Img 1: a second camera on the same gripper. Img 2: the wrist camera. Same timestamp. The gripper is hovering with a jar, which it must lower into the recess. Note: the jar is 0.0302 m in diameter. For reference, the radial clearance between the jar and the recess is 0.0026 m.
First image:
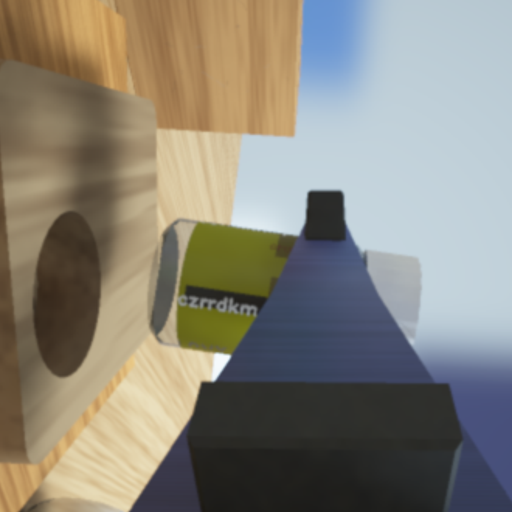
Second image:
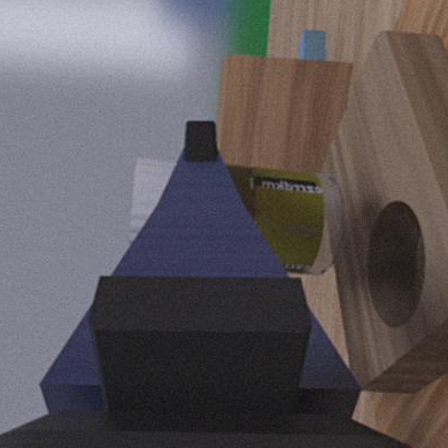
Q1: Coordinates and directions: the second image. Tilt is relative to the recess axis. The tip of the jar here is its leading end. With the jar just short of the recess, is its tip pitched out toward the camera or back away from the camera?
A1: Back away from the camera
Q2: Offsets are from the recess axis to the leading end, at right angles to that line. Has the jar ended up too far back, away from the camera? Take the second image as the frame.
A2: Yes
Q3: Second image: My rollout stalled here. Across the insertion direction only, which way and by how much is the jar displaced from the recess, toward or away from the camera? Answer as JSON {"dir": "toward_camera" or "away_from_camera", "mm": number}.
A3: {"dir": "away_from_camera", "mm": 8}
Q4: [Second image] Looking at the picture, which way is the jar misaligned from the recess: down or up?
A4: Up
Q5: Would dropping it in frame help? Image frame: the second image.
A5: Yes
